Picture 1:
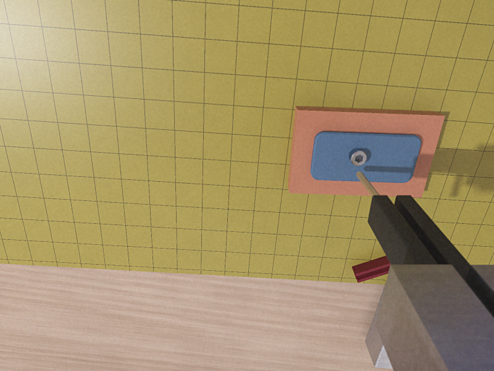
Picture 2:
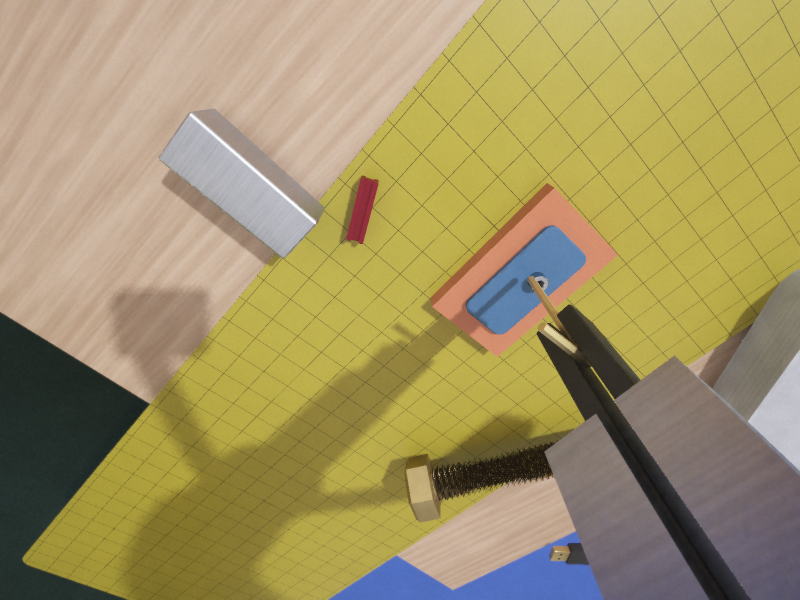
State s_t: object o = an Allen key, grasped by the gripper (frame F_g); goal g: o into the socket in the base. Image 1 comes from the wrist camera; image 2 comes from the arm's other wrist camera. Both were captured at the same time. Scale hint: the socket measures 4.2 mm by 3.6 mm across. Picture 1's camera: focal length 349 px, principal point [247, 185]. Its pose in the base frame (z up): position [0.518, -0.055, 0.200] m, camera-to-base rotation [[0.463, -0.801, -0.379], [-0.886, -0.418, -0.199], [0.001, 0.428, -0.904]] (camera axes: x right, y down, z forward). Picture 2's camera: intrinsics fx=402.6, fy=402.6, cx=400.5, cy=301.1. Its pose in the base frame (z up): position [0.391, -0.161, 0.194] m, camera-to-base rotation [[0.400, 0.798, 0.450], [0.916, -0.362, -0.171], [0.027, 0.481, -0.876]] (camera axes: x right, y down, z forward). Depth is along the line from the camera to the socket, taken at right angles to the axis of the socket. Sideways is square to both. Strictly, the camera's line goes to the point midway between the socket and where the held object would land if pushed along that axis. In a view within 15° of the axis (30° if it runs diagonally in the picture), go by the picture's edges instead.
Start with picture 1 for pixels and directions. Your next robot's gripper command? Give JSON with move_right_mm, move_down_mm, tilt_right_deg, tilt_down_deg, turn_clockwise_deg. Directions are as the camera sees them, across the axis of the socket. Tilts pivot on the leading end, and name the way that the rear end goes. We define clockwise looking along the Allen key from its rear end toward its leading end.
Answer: {"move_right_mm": -0.1, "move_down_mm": -6.9, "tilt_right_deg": -1, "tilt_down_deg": 0, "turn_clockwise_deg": 2}
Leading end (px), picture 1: [359, 173]
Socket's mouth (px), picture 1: [359, 158]
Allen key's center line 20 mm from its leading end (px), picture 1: [372, 192]
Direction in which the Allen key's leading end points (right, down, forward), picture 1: [-0.02, -0.43, 0.90]
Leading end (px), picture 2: [530, 278]
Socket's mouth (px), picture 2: [539, 284]
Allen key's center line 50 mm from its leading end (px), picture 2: [577, 348]
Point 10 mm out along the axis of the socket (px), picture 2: [547, 295]
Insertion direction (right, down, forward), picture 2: [-0.03, -0.48, 0.88]
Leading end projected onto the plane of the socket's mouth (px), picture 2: [528, 276]
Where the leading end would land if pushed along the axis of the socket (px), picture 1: [357, 171]
